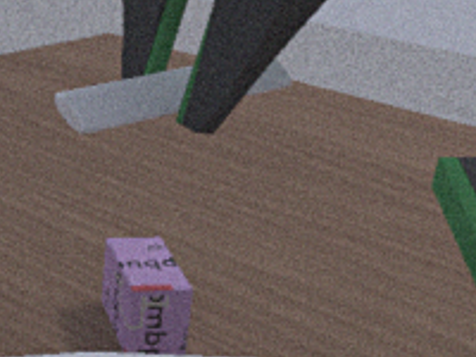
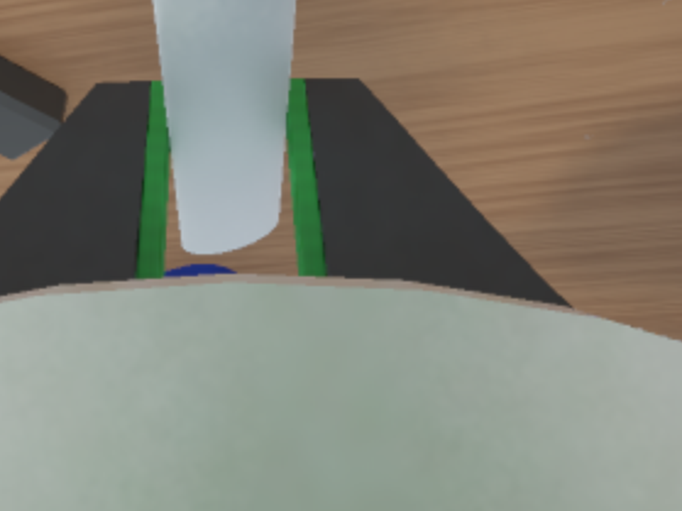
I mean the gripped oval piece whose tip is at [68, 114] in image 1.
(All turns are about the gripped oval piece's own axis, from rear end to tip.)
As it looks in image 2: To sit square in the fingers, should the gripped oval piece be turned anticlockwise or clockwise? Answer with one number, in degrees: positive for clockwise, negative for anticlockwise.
17.4
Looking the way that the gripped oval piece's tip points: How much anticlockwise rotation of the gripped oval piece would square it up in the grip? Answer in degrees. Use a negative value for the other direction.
-17.4
